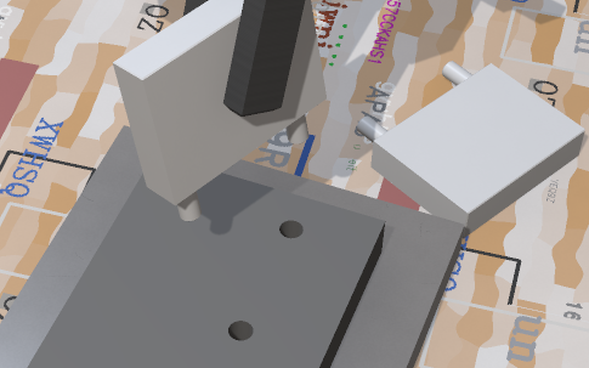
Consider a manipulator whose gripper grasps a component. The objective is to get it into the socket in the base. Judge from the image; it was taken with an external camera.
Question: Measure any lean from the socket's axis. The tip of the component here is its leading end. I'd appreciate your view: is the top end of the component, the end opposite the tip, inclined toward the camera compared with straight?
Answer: No

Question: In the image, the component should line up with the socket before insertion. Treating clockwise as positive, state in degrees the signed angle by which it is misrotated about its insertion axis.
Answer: +26°

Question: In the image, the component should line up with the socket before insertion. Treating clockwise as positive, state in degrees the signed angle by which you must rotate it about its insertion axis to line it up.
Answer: -26°

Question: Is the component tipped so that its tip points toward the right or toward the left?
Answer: Its tip points toward the right.

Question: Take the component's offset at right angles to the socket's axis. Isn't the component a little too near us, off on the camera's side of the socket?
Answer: No

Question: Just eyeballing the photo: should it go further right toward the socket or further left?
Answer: It should go further right.

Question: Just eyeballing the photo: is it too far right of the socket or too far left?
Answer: It's too far left.
